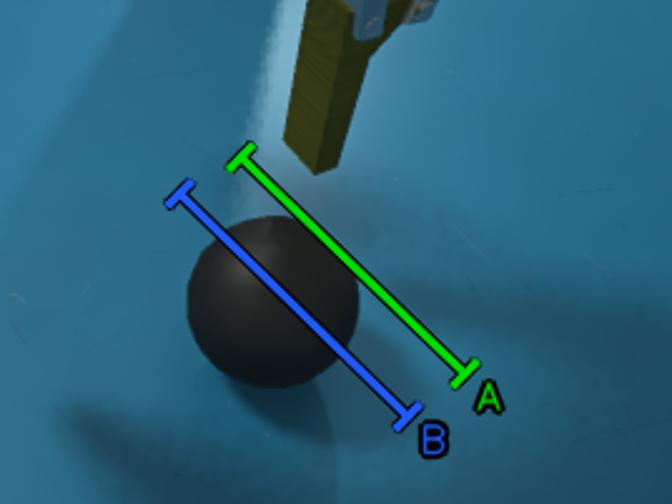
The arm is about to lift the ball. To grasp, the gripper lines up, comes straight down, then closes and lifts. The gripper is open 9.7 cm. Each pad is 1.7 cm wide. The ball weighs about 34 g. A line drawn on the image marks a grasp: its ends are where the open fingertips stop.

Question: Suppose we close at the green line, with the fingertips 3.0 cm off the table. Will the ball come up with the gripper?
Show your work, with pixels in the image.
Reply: Open fingertips: (240, 157) and (464, 373)
Way in: clear.
The fingers overlap it by 1.2 cm from their tips.
They meet a corner or a slope.
That's too steep for friction to hold.
Answer: No
